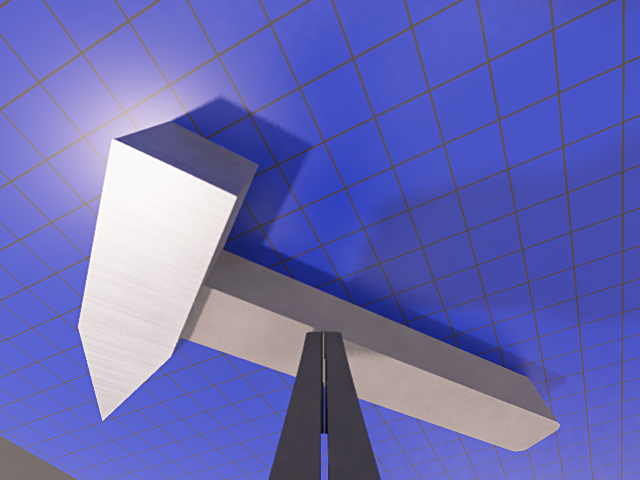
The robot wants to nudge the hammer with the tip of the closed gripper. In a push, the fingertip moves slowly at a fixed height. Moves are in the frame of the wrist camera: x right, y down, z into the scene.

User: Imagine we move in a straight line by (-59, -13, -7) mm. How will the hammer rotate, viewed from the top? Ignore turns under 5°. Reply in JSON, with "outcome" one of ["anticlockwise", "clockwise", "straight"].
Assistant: {"outcome": "straight"}
